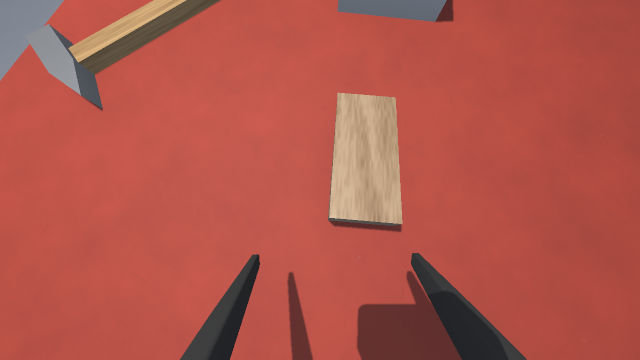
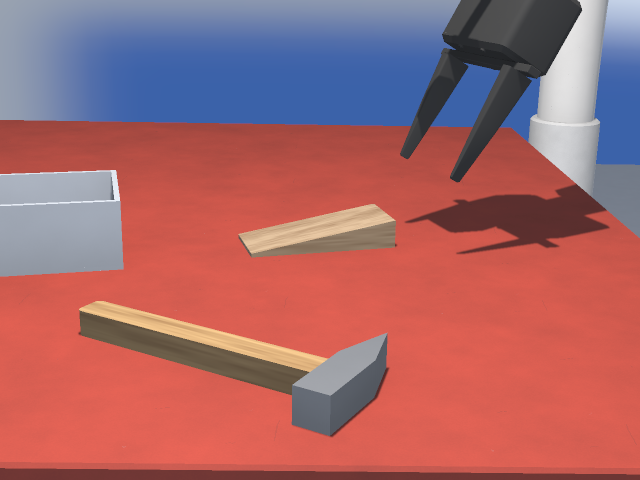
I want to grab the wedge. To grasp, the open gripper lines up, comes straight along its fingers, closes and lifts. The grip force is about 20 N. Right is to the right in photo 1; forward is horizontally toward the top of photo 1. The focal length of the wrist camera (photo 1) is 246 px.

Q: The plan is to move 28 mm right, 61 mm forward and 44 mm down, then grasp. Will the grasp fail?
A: Yes.

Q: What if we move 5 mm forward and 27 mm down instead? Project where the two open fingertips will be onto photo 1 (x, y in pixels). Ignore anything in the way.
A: (269, 248) and (395, 247)

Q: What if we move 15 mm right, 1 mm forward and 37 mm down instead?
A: (293, 255) and (412, 253)

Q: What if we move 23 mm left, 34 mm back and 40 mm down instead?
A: (234, 310) and (359, 308)

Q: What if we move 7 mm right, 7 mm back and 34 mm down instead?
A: (281, 266) and (404, 265)

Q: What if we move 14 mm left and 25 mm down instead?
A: (247, 257) and (375, 255)

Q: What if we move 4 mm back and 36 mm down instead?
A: (271, 262) and (392, 261)

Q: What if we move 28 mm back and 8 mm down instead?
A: (259, 313) and (410, 311)
